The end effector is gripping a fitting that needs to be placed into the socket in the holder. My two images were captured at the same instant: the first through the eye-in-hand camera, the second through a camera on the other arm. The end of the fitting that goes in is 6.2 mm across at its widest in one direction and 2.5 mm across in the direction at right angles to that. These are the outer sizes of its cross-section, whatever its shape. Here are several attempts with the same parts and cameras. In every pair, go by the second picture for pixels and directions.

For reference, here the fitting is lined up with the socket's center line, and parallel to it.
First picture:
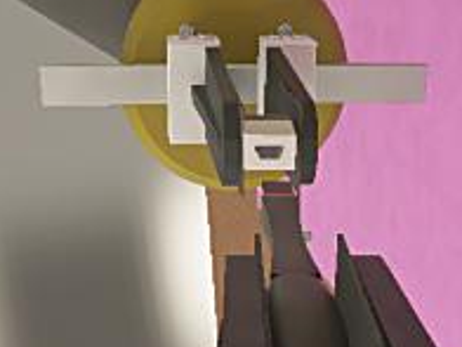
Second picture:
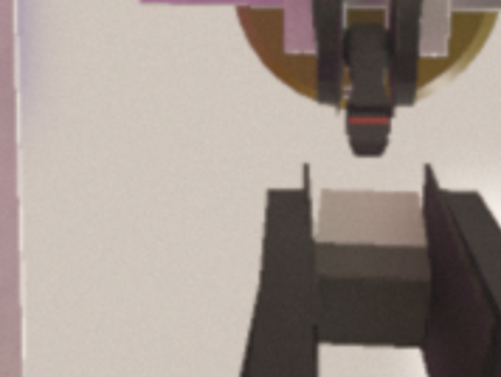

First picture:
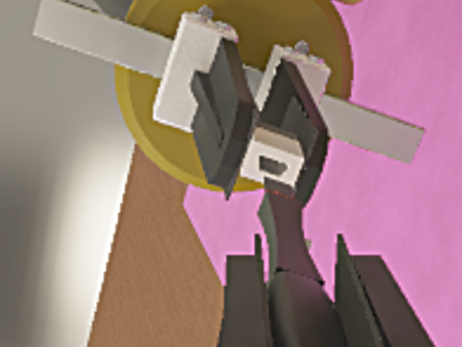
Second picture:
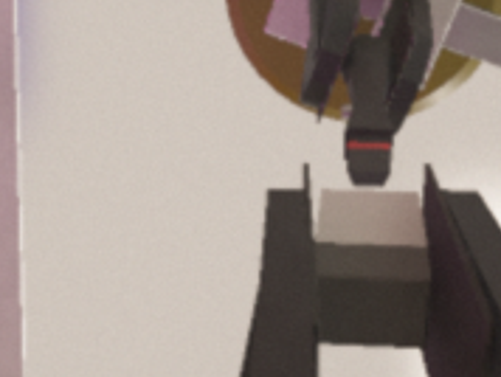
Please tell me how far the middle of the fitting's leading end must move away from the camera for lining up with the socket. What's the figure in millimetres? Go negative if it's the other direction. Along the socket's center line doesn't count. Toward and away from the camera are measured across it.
0

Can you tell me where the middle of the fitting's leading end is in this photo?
[368, 179]

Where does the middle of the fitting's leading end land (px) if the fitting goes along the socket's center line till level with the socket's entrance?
[369, 221]

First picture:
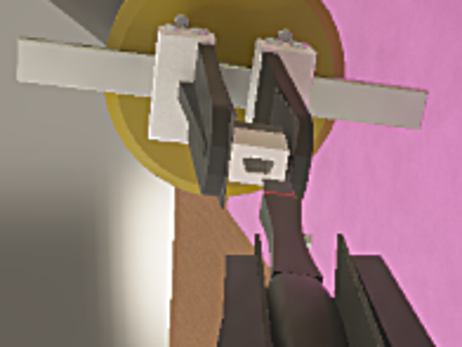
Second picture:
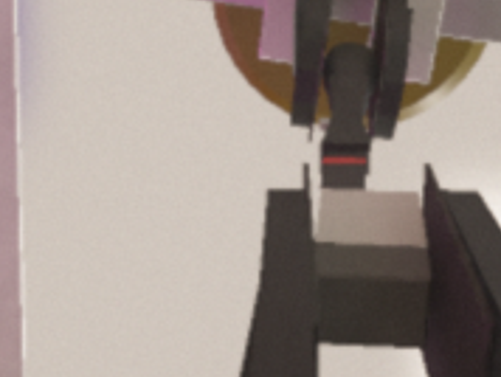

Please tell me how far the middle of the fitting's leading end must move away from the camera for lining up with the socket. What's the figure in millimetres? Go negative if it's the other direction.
-1

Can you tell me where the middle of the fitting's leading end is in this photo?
[342, 196]

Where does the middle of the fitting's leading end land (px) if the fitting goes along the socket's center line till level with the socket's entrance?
[340, 226]

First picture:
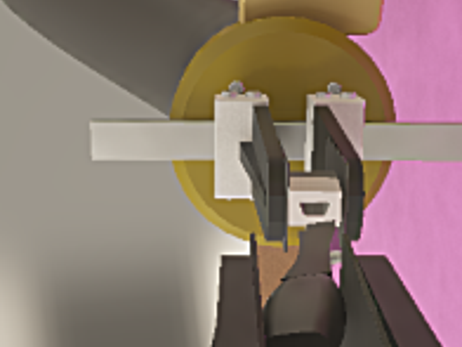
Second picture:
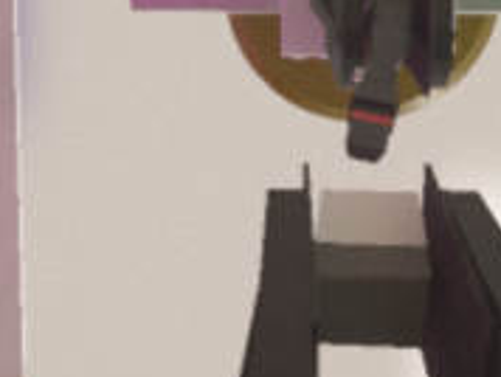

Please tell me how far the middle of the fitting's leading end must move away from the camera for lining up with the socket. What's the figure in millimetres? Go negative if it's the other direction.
1

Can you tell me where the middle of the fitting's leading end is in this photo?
[363, 154]

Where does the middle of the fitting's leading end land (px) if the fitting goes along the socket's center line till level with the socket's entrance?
[363, 210]

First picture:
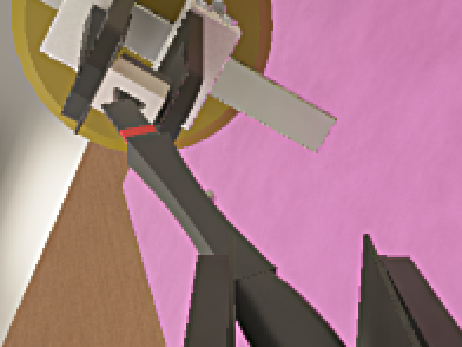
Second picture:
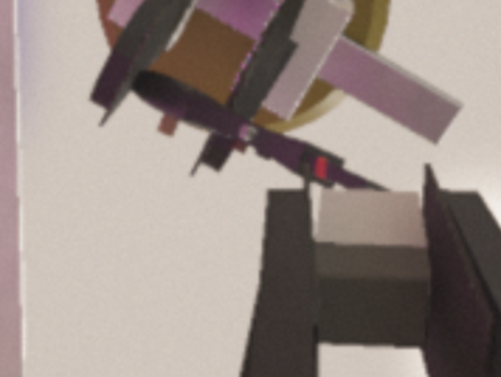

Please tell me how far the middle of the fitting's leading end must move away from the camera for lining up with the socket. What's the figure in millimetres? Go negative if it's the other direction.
0

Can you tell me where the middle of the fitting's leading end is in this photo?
[379, 194]

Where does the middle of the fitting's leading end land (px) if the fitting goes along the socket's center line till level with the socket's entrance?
[380, 220]

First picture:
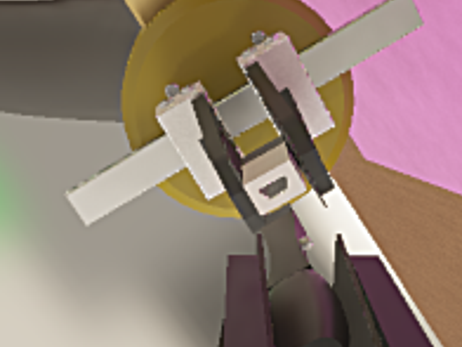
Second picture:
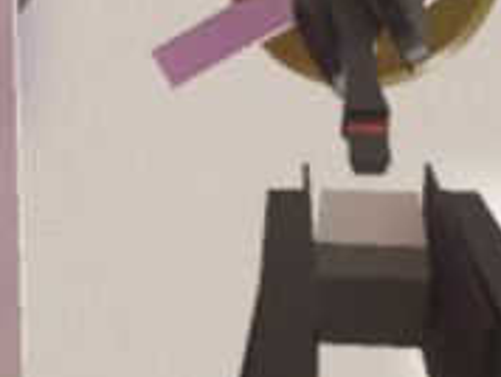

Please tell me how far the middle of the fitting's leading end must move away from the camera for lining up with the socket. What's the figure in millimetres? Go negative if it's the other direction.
0

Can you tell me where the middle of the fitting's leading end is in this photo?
[369, 168]

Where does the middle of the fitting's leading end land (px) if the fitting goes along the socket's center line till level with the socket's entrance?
[370, 219]
